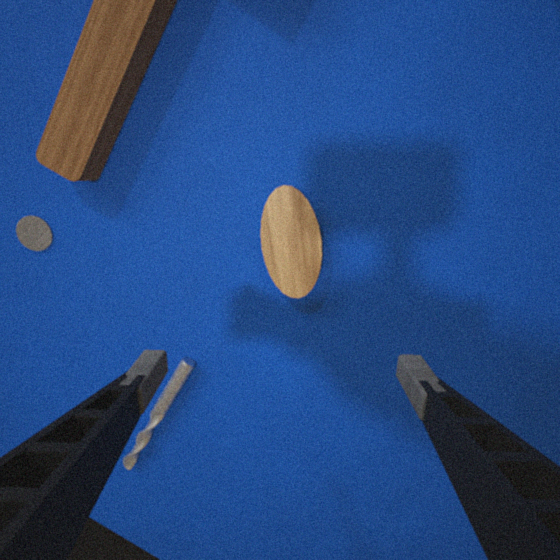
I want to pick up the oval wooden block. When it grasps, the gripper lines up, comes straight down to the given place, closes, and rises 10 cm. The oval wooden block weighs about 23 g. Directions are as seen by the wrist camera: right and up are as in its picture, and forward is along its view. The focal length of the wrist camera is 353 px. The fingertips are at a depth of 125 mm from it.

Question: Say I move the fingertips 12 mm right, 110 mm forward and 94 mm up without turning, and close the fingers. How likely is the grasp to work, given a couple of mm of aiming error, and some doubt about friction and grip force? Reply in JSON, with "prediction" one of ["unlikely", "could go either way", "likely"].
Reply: {"prediction": "unlikely"}

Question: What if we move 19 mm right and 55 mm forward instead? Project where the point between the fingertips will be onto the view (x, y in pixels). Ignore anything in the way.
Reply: (319, 338)

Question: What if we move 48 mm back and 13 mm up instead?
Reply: (283, 357)

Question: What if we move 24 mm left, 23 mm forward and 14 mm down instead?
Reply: (224, 385)

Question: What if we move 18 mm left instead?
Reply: (232, 363)

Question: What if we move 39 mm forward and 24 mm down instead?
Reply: (281, 394)

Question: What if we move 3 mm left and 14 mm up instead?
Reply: (274, 323)

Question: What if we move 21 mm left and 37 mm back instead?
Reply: (198, 398)

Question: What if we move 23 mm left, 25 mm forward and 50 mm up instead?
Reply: (226, 232)
